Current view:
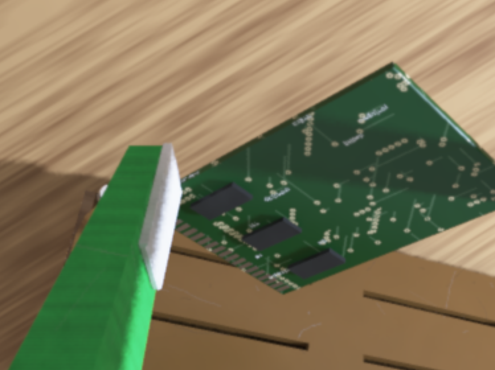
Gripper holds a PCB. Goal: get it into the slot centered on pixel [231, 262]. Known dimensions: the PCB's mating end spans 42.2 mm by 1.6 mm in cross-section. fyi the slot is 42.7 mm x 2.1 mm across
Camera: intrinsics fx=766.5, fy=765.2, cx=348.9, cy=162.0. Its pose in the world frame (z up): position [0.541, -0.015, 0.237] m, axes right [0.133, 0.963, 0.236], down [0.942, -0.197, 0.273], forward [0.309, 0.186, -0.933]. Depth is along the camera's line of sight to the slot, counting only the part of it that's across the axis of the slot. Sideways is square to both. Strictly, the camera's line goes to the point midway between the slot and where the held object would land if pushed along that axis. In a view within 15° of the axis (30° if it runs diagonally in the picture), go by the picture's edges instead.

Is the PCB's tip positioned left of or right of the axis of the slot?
left
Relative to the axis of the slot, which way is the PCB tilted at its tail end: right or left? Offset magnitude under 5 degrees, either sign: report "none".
right
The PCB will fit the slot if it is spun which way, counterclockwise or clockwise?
counterclockwise
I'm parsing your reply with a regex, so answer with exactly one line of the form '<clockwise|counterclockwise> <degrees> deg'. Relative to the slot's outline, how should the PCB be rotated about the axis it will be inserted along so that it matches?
counterclockwise 1.7 deg
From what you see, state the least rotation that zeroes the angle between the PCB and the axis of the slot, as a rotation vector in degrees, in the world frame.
[13, -9, 21]
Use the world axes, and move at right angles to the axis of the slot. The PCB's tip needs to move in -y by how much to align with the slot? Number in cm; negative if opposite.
-1.1
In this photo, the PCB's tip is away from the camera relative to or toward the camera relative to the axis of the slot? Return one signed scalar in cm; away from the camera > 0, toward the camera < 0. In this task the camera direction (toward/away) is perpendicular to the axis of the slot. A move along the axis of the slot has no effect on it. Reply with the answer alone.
-1.3
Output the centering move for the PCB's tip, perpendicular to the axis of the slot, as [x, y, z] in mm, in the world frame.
[-1.7, 10.7, -8.6]
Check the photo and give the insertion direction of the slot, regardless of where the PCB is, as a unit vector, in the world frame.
[0.71, -0.37, -0.60]
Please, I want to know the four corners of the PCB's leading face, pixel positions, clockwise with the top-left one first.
(139, 202), (282, 288), (281, 294), (138, 208)
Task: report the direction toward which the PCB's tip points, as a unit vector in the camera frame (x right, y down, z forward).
[-0.77, 0.38, 0.52]
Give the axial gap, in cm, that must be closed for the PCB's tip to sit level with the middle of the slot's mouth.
2.0 cm
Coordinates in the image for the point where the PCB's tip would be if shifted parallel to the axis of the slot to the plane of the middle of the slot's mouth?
(191, 293)
